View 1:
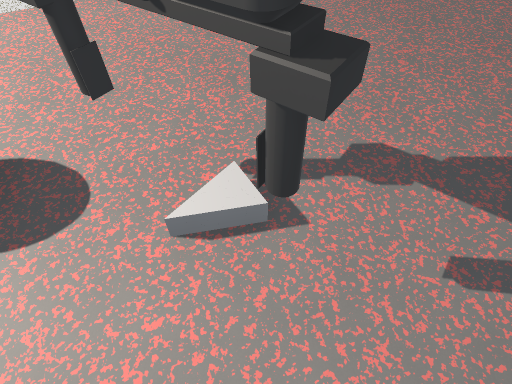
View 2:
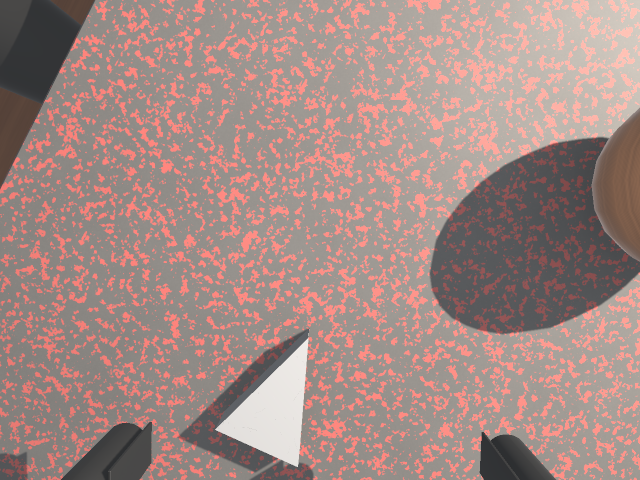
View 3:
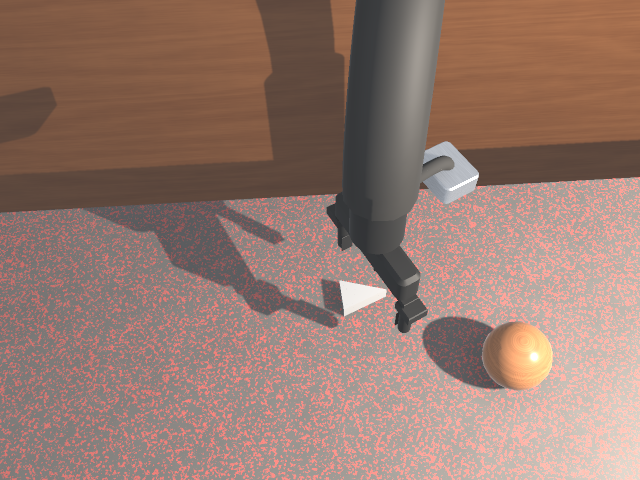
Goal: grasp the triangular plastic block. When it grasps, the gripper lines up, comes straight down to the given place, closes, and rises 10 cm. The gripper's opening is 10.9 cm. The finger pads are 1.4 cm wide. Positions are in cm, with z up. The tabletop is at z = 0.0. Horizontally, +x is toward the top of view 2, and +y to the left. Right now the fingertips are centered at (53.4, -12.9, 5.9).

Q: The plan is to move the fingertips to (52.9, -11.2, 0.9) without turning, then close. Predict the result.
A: It's held firmly, and lifts cleanly.

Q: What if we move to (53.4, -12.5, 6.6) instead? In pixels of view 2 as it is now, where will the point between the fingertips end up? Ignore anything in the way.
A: (303, 459)

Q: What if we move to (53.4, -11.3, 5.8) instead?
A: (267, 445)

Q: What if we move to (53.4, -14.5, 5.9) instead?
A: (363, 447)

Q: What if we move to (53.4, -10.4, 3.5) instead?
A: (253, 413)

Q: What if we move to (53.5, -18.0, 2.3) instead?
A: (440, 398)

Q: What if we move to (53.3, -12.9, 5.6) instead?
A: (316, 446)

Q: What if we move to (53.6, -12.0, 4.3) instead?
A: (292, 418)
